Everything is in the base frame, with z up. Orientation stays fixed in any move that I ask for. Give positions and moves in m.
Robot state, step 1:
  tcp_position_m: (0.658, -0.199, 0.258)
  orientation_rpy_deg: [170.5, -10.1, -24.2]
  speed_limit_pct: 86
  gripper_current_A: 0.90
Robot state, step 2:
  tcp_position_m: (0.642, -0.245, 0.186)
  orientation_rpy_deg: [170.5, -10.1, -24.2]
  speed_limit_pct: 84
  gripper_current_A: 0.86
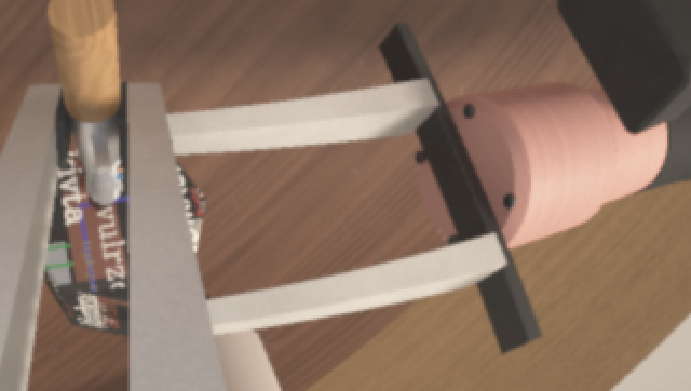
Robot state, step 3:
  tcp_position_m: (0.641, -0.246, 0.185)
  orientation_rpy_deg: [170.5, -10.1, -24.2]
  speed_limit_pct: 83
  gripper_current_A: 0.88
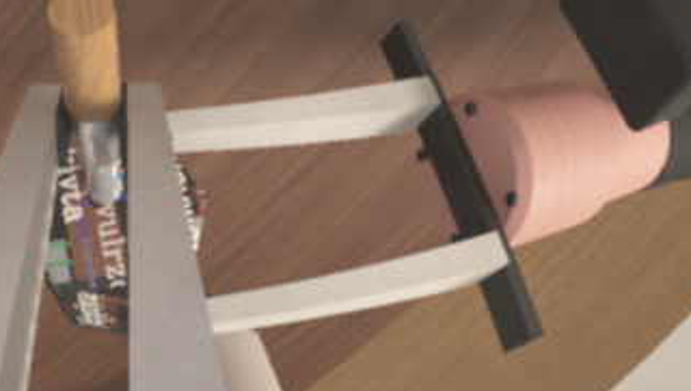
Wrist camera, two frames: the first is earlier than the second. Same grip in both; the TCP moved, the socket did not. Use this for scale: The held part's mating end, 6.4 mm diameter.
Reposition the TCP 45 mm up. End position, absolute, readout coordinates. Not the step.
(0.641, -0.246, 0.230)
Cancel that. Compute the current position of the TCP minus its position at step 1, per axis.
(-0.017, -0.047, -0.073)
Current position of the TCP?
(0.641, -0.246, 0.185)
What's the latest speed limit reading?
83%
